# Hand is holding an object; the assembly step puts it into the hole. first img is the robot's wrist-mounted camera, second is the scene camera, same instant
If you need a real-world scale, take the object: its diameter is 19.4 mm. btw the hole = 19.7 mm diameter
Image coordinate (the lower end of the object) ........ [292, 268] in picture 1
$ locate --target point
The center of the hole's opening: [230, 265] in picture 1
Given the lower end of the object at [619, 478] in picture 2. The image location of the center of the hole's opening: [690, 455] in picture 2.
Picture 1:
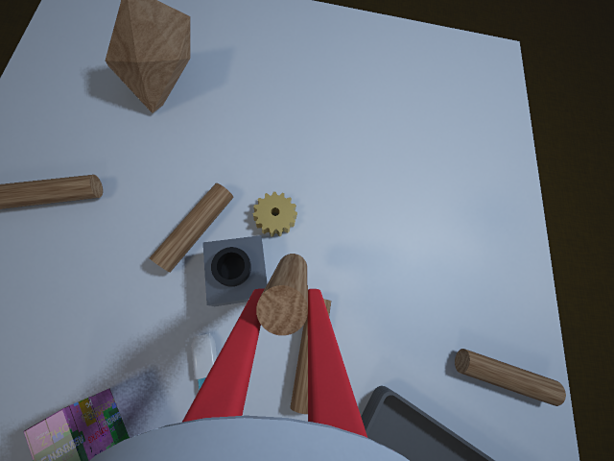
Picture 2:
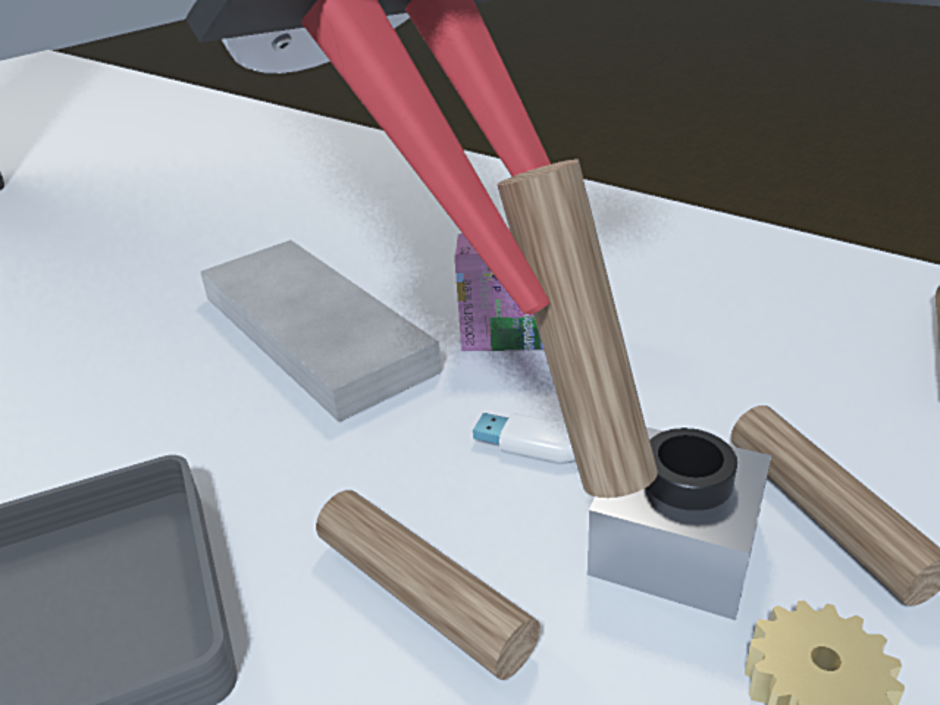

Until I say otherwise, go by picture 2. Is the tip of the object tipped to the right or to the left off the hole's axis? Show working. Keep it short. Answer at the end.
Tip at [619, 478]
50 mm back along its center line: [570, 296]
If it were straight, that would be at [630, 312]
The difference has a component of 64.9 px to the left
At about 4.36 px/mm, that's 64.9 / 4.36 = 14.9 mm
Its tail end leans asin(14.9 / 50) = 17° that way, so its tip points to the right
Final answer: right
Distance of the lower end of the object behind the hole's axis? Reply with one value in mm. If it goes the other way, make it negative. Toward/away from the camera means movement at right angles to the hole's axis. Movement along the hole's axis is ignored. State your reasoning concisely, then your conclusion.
Picture 2: tip at [619, 478], hole at [690, 455]
Picture 1: tip at [292, 268], hole at [230, 265]
Let g be the gap along the axis, d the offset away from picture 2's camera, and s the offset to the right in picture 2
s ≈ -18.6 mm
In picture 2 it looks -8.5 mm out along the axis: 0.76 g + 0.65 d + 0.03 s = -8.5
In picture 1 it looks 29.2 mm across the axis (right is positive): -0.93 d + 0.38 s = 29.2
Solving: g = 22.9 mm, d = -39.0 mm
Final answer: -39.0
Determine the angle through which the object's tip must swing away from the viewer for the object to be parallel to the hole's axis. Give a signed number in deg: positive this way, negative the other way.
13
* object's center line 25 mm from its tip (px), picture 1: [290, 276]
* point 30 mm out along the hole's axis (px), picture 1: [224, 257]
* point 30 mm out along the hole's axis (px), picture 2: [700, 376]
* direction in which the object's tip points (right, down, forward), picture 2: [0.29, 0.92, 0.28]
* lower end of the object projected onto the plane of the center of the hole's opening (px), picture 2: [615, 540]
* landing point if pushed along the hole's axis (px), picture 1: [290, 273]
